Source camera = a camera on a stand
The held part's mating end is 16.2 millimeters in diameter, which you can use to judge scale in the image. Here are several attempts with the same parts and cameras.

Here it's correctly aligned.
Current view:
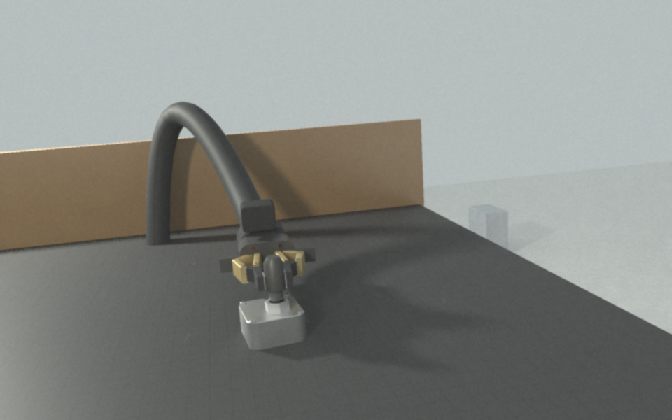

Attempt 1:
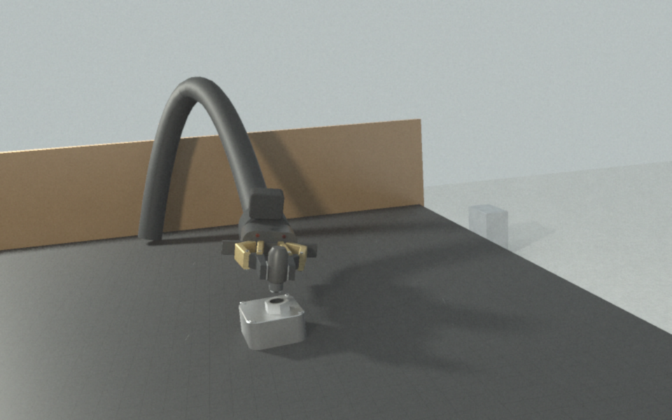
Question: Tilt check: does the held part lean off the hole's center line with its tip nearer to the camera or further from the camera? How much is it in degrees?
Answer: Further, 2°

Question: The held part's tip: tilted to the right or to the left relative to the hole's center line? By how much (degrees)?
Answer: Left, 9°
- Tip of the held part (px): [275, 291]

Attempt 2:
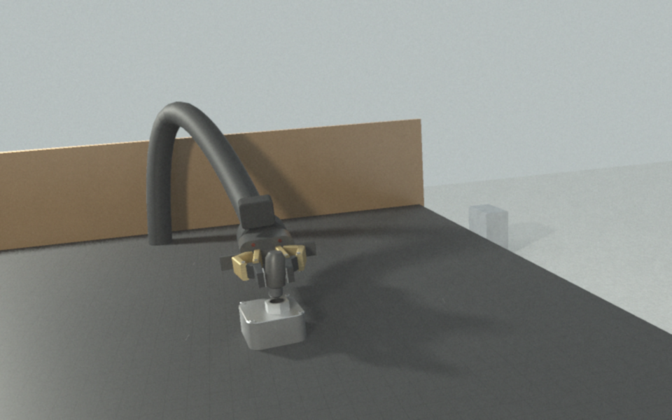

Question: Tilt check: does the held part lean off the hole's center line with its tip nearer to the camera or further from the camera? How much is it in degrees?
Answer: 0°

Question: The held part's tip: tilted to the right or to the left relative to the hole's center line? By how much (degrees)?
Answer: Left, 5°
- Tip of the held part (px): [275, 296]

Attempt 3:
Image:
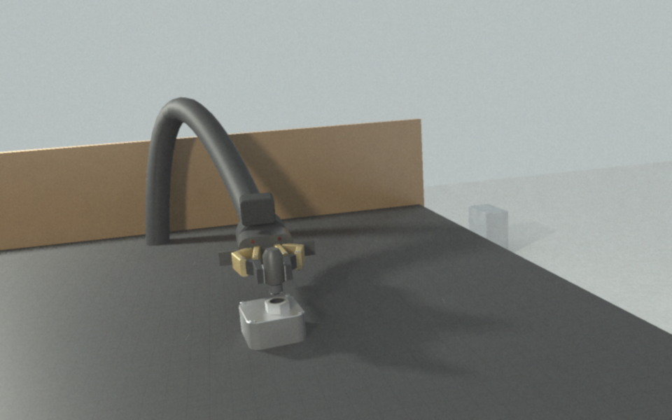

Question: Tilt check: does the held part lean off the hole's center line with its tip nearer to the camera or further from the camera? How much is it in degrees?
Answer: 0°

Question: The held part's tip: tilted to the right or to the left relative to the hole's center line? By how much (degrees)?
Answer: 0°
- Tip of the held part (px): [276, 293]

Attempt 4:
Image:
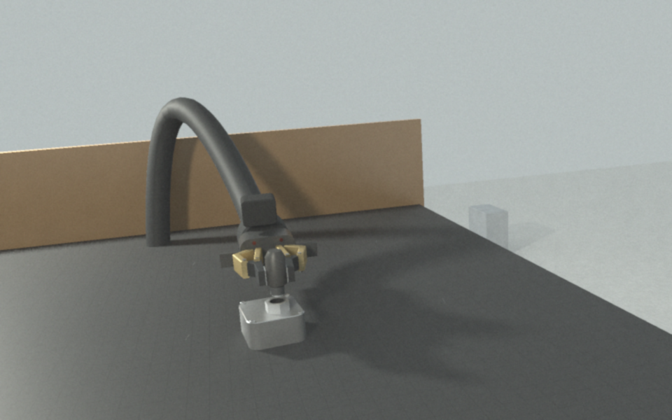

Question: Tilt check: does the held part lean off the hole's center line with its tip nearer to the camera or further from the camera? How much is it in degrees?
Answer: Further, 1°

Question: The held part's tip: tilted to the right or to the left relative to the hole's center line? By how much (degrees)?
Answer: Left, 1°
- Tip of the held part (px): [277, 295]

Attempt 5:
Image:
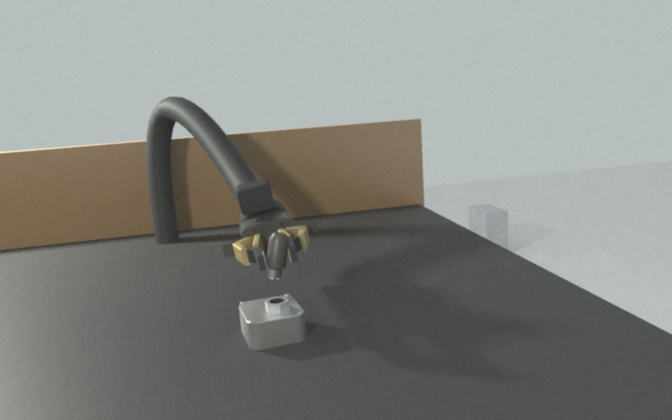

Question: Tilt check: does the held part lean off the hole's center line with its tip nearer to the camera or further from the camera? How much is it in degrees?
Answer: Nearer, 1°

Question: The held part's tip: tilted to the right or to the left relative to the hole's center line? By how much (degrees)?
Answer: Left, 12°
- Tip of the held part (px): [274, 278]

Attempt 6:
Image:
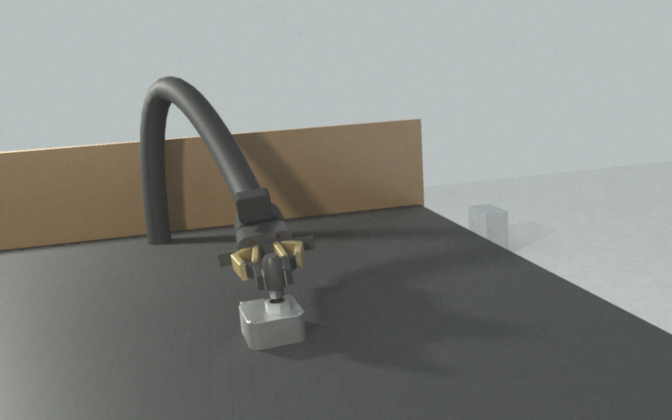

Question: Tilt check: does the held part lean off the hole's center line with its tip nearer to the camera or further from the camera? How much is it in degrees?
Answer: Further, 6°

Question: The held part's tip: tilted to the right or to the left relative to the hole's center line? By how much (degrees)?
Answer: Right, 4°
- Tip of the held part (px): [277, 297]

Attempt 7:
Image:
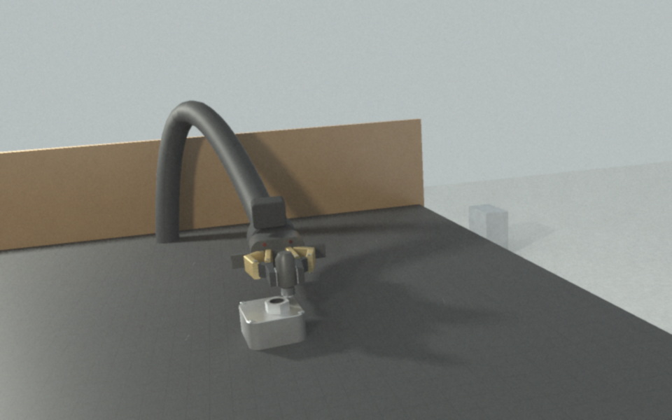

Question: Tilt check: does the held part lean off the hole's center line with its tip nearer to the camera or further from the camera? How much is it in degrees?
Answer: 0°

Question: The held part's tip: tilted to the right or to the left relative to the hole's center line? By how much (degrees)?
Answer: 0°
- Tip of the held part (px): [288, 295]
